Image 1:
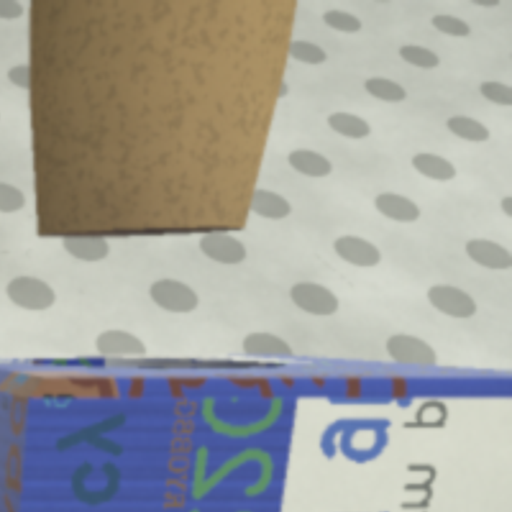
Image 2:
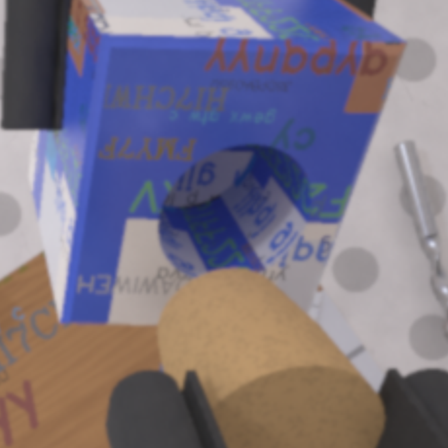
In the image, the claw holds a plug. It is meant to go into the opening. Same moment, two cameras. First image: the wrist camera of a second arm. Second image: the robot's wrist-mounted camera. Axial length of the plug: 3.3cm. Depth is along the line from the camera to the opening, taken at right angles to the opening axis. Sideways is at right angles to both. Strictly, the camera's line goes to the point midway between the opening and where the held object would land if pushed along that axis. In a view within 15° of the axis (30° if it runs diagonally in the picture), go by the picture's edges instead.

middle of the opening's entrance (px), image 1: (143, 362)
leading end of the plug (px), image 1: (138, 232)
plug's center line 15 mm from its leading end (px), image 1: (151, 90)
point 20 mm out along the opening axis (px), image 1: (165, 162)
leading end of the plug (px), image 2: (219, 323)
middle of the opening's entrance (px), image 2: (234, 217)
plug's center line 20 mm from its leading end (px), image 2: (256, 391)
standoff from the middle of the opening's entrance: 14.2 mm
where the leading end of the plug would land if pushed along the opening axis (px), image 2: (199, 282)
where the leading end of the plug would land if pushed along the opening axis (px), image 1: (125, 357)
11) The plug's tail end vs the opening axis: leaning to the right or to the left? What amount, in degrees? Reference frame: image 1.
1 deg left
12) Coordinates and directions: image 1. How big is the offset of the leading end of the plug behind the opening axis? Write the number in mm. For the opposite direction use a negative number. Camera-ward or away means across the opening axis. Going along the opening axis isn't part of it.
+14.0
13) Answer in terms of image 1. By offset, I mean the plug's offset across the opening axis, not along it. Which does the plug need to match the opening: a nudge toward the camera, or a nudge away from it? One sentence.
It needs a nudge toward the camera.
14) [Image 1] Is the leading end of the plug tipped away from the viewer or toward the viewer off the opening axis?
away
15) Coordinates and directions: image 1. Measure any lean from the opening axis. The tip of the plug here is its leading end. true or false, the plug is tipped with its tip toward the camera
false
